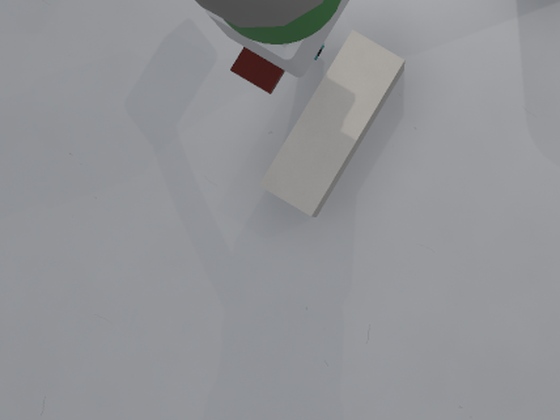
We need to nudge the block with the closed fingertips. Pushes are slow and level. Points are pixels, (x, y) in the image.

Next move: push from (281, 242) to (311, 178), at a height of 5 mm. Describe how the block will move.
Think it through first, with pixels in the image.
In the image, it goes mostly up.
The center of mass is at (334, 125).
The push's line passes through the center of mass.
Pushing up, through the center of mass, slides it with almost no turn.
Answer: It slides along with almost no turn.
